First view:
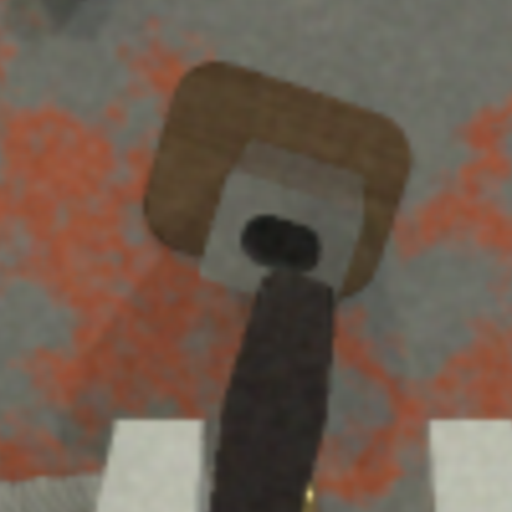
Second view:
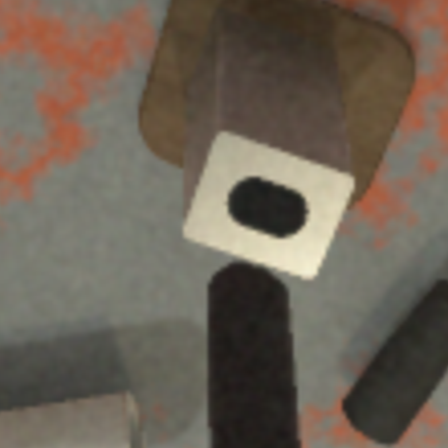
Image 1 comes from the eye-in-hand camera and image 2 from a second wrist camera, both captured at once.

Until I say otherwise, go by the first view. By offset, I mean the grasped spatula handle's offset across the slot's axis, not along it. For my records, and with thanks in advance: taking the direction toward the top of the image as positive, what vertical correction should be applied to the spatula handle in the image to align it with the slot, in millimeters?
+2.5 mm

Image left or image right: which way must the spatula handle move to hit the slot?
Image left

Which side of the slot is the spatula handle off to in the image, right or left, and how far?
Right, 3.4 mm
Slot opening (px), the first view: (281, 245)
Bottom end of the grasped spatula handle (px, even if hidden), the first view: (298, 292)
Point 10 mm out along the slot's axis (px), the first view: (277, 257)
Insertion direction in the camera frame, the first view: [0.04, -0.32, 0.95]
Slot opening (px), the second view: (267, 208)
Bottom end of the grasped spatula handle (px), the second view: (248, 276)
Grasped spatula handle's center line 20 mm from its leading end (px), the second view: (251, 367)
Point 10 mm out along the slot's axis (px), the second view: (270, 245)
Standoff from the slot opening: 22.3 mm
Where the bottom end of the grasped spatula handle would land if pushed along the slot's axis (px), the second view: (244, 190)
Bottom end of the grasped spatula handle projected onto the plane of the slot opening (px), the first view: (304, 262)
